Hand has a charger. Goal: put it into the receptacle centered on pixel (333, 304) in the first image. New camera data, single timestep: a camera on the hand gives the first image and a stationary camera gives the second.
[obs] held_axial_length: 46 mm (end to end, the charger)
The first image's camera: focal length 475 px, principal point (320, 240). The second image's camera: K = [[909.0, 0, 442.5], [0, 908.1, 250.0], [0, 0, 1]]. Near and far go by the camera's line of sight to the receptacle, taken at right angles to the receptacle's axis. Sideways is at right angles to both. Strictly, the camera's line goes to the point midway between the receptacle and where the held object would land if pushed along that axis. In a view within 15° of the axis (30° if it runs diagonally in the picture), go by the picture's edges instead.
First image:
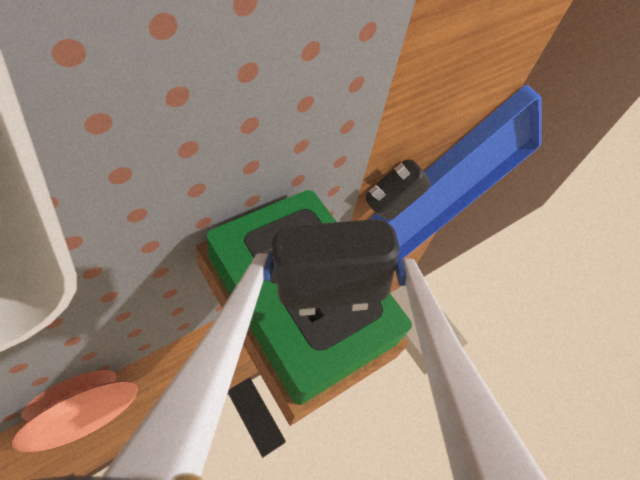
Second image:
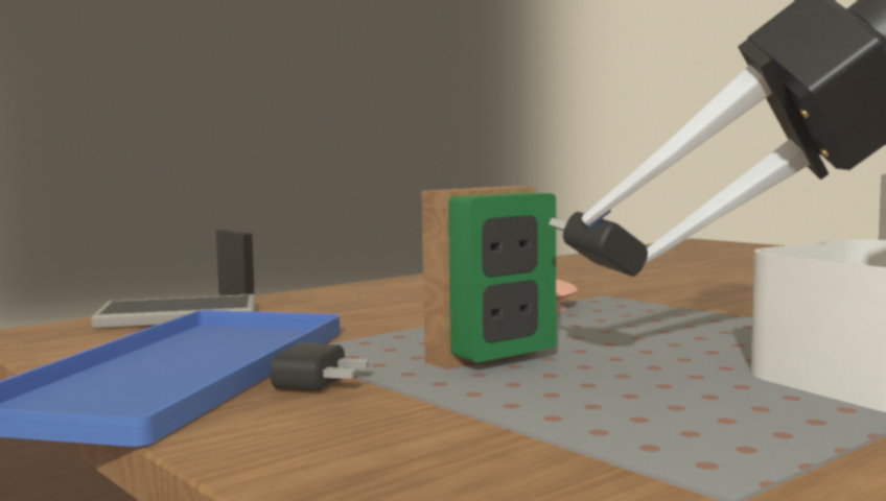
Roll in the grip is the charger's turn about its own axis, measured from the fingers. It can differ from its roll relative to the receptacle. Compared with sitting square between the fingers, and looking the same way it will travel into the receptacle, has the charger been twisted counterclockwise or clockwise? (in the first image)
counterclockwise
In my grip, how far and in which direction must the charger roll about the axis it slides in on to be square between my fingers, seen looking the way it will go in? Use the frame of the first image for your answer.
8.6° clockwise
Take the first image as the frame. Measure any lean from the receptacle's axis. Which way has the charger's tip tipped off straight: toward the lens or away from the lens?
Toward the lens, by 2.4°.
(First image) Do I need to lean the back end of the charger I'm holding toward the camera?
Yes.
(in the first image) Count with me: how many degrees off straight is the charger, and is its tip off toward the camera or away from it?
2.4 degrees, toward the camera.
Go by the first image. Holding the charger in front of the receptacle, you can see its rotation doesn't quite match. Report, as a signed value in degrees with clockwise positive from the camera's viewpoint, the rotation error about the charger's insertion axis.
+27.8 degrees
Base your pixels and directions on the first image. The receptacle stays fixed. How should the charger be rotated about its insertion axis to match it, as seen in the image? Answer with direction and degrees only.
counterclockwise 27.8 degrees
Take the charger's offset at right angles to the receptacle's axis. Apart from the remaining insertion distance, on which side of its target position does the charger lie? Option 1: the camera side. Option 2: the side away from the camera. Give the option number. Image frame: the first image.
1
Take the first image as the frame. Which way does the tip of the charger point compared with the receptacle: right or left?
Right
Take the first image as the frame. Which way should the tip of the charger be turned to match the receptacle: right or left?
Left
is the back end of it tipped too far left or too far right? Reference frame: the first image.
left
